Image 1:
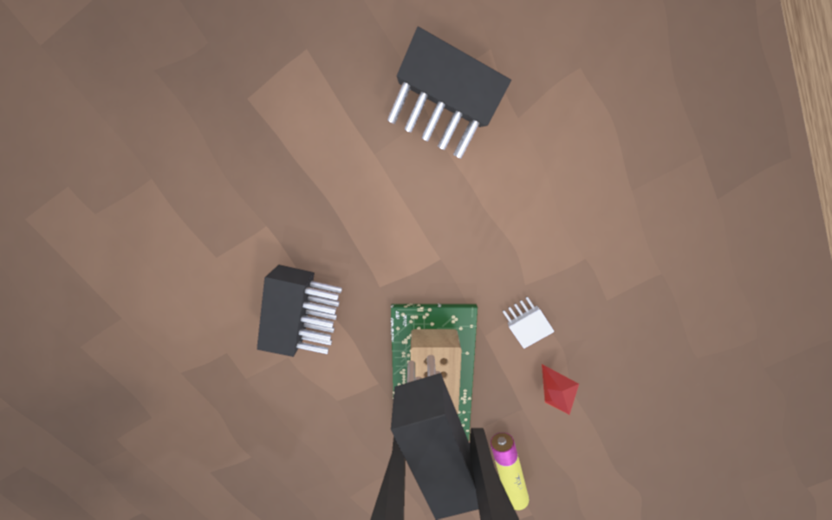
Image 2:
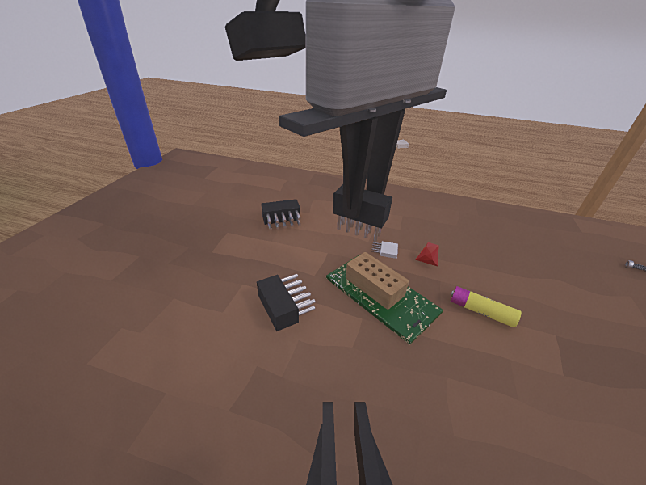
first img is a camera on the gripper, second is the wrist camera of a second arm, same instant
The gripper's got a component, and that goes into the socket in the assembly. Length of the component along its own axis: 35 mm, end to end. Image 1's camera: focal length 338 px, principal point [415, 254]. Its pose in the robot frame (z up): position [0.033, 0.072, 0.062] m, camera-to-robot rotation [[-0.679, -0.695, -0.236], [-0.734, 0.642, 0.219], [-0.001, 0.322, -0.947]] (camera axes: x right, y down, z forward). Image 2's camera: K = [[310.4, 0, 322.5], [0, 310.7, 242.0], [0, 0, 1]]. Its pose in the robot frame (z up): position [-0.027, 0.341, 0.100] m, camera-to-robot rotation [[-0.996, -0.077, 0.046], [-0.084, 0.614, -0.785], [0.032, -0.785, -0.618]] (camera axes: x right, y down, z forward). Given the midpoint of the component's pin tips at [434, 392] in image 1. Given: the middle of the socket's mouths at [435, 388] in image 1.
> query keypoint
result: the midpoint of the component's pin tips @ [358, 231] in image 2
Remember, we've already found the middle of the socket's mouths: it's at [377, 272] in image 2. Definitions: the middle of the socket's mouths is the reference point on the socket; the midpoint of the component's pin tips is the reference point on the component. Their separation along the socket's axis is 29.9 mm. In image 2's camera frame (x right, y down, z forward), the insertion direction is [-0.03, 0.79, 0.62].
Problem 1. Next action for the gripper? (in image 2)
Twist the component 20° clockwise, as seen from its rear end. Move the component 0.0205 m right and 0.0117 m toward the camera. Then slide it straight in.

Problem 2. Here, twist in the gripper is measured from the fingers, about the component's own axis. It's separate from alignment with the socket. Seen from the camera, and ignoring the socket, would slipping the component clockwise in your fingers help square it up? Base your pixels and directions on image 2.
Yes

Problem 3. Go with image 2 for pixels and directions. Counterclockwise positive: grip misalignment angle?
+20°
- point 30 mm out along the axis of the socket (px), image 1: [438, 436]
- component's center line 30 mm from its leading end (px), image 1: [439, 457]
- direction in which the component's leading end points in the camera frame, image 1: [0.00, -0.32, 0.95]
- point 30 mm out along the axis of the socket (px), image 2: [382, 244]
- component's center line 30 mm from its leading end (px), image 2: [362, 200]
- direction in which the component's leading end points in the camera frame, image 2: [-0.03, 0.78, 0.62]
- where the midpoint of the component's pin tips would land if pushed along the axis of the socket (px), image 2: [354, 259]
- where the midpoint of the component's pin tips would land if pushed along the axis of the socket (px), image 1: [431, 349]

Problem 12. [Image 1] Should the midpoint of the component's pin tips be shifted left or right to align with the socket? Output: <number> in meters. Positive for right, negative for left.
0.0005

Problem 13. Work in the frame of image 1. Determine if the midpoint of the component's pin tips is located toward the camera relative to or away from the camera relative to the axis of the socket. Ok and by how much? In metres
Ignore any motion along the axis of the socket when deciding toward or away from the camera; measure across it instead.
toward, 0.0236 m

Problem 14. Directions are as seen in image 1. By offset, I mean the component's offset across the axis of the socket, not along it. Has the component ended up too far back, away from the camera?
No
